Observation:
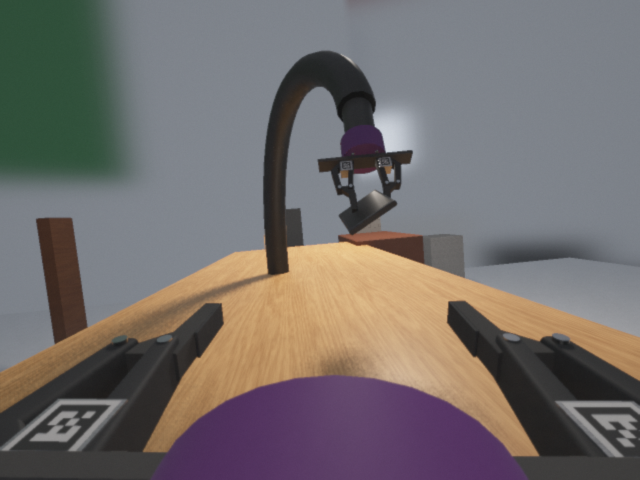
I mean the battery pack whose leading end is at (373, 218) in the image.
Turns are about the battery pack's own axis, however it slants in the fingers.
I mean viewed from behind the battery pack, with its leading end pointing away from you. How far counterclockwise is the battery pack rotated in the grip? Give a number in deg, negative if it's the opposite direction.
-29
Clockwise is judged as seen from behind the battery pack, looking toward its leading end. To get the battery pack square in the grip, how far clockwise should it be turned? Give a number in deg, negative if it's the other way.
-29
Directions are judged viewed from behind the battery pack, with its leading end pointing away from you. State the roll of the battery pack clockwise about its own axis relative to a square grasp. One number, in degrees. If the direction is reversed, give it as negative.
29
